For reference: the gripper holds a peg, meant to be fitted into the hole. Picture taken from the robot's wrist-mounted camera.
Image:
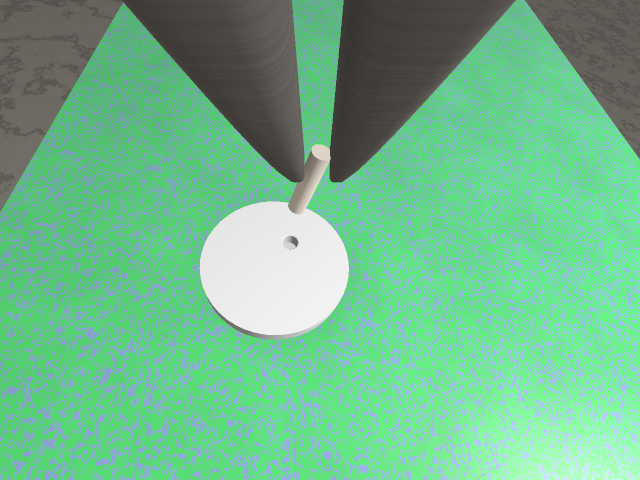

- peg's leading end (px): (296, 206)
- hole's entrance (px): (290, 242)
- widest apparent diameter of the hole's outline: 15 px
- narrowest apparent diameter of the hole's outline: 13 px
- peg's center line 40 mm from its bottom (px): (321, 153)
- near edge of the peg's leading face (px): (295, 213)
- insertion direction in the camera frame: [-0.17, 0.50, 0.85]
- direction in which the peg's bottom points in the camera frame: [-0.32, 0.49, 0.81]
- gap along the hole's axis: 36.7 mm
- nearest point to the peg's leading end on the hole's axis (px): (296, 207)
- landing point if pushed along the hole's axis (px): (290, 241)
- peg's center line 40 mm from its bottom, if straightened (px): (306, 151)
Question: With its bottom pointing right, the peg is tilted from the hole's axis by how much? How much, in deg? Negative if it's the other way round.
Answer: -9.1
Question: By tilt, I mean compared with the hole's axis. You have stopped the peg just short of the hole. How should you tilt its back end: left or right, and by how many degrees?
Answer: Left, 9.1°
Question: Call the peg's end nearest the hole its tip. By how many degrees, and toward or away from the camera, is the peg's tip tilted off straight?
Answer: 1.6 degrees, toward the camera.
